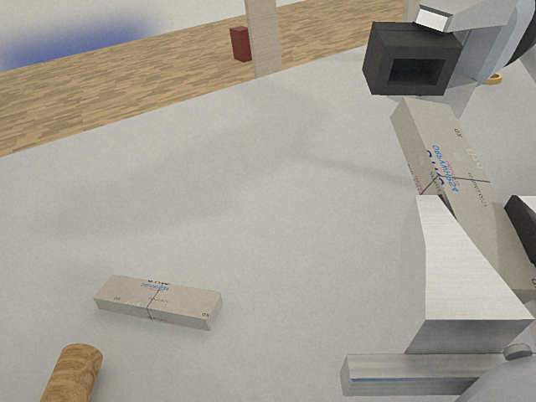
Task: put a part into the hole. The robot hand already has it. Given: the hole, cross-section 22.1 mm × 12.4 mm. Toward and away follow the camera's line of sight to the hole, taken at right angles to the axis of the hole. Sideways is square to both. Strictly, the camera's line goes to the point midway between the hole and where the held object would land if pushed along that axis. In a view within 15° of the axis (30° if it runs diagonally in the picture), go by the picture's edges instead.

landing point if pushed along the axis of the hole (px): [401, 76]
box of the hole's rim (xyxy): [386, 58, 446, 85]
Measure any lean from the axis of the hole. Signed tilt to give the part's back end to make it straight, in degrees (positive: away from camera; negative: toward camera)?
-7°
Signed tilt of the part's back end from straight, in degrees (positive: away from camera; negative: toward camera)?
+7°
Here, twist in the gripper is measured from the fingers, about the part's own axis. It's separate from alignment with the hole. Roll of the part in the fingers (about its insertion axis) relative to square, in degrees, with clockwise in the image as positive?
13°
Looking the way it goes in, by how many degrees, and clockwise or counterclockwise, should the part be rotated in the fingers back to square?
It should be rotated 13° counterclockwise back to square.
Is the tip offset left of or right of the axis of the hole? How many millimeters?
5.6 mm left
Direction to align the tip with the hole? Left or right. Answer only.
right
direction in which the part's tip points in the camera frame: [-0.08, -0.81, 0.59]
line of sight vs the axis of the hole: 36°
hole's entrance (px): [415, 72]
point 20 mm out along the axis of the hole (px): [430, 98]
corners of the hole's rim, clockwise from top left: [394, 58], [446, 59], [435, 85], [386, 84]
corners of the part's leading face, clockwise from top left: [403, 97], [445, 104], [432, 121], [391, 114]
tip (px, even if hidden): [418, 109]
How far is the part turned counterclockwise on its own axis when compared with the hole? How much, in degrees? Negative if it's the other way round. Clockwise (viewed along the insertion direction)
-13
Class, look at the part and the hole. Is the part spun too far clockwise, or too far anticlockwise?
clockwise
